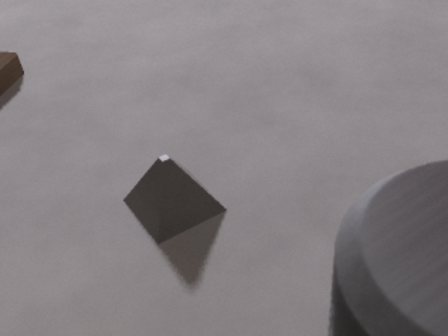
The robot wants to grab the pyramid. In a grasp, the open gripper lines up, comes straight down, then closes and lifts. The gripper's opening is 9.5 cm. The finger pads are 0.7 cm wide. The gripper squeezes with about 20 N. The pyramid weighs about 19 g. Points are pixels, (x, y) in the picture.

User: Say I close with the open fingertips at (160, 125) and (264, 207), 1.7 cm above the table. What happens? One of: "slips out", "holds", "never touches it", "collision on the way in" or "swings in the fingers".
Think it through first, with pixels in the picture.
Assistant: Way in: clear.
Between the pads: nothing. They close 0.8 cm to the side of it.
Answer: never touches it
